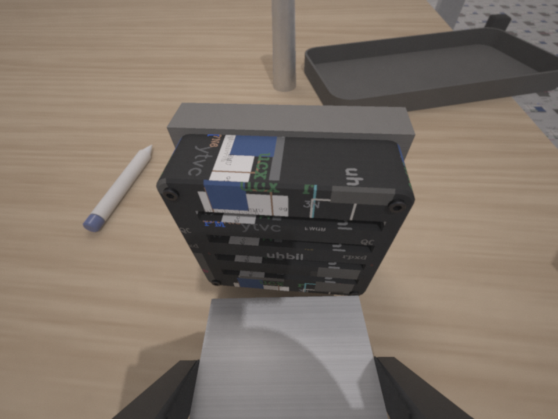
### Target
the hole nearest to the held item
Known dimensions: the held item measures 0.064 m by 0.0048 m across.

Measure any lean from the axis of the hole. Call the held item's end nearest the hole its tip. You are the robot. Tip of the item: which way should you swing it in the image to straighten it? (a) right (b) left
a
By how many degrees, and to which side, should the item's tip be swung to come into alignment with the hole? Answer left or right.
6 degrees, right
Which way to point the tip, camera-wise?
Toward the camera.
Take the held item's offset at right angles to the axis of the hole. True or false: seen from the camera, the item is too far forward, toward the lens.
True
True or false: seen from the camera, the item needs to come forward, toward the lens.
False
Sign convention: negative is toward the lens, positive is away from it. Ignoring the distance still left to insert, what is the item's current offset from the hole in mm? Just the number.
-2.2
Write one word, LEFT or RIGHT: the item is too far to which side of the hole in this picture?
LEFT
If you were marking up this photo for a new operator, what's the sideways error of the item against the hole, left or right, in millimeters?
Left, 0.8 mm
